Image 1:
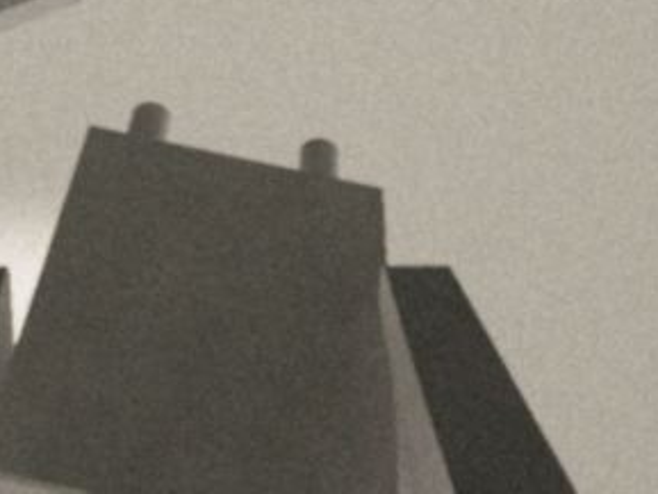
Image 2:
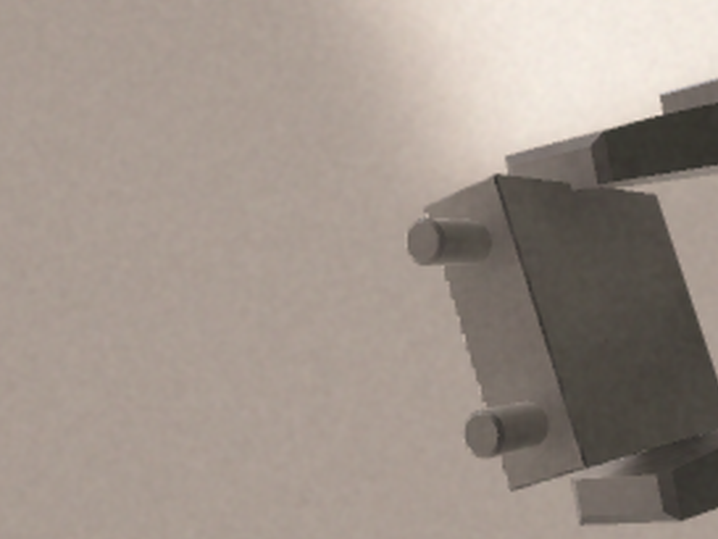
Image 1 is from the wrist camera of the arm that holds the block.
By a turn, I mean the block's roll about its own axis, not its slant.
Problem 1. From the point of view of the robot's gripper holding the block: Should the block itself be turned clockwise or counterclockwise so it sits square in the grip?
Counterclockwise
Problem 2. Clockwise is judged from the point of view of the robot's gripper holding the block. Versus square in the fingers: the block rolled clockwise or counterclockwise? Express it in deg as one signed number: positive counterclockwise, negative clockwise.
-10.1
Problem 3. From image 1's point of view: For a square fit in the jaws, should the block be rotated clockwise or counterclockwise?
Counterclockwise
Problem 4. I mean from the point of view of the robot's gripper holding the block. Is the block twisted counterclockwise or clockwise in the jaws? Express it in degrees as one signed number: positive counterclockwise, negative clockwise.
-10.1
